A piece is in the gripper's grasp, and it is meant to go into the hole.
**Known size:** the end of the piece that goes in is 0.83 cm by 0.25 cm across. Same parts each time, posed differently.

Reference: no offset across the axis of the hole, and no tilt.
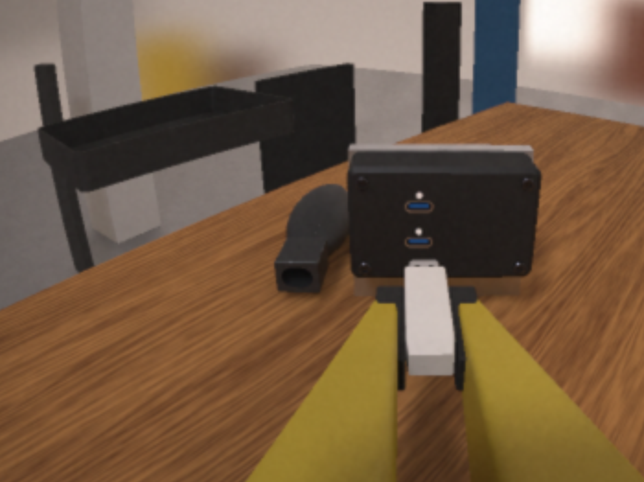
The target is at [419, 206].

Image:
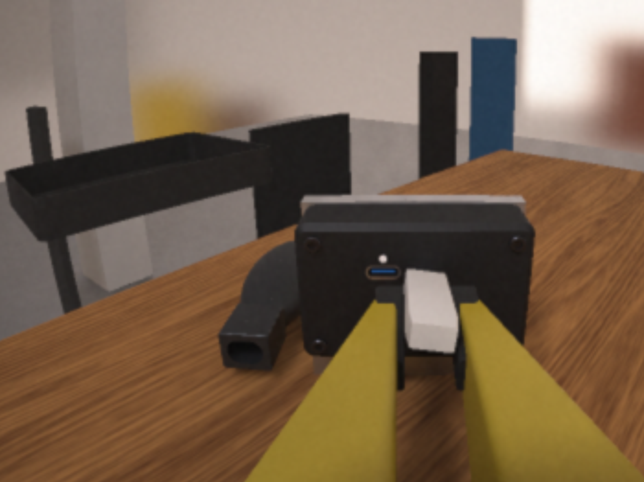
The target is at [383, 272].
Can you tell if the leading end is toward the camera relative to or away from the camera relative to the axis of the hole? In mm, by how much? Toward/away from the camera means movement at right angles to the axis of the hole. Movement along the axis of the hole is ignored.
away, 0.7 mm
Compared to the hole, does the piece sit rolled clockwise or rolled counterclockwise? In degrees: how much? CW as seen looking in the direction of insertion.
clockwise, 8°
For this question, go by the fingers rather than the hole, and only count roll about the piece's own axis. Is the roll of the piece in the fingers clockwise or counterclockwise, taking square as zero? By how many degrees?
clockwise, 8°
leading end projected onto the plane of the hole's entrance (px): [423, 273]

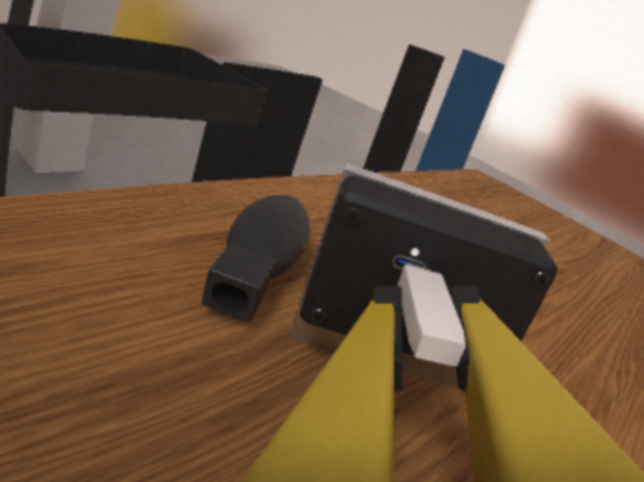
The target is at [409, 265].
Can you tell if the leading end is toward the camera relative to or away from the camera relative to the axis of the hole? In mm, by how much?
away, 0.9 mm
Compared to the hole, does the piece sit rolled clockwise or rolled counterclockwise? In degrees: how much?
counterclockwise, 2°
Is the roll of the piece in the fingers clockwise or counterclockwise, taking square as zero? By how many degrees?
clockwise, 18°
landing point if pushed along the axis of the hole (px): [416, 267]

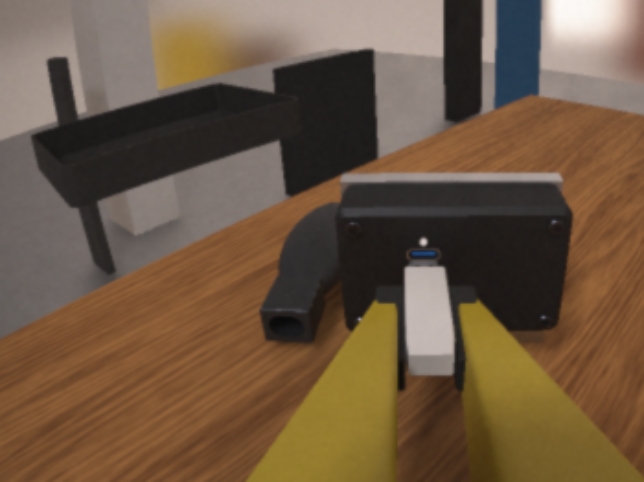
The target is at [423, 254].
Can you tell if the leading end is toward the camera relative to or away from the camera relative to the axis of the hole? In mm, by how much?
away, 0.1 mm
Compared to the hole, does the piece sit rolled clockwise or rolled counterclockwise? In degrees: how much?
clockwise, 2°
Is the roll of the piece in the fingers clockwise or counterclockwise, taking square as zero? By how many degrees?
0°
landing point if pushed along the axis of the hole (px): [423, 255]

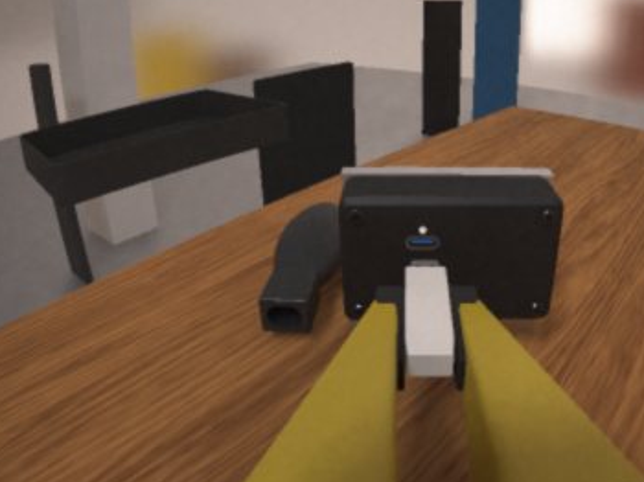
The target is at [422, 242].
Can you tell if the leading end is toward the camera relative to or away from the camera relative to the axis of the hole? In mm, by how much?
away, 0.1 mm
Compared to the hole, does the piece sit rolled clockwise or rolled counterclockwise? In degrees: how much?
0°
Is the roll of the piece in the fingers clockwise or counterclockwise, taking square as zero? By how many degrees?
0°
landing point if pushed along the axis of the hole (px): [422, 243]
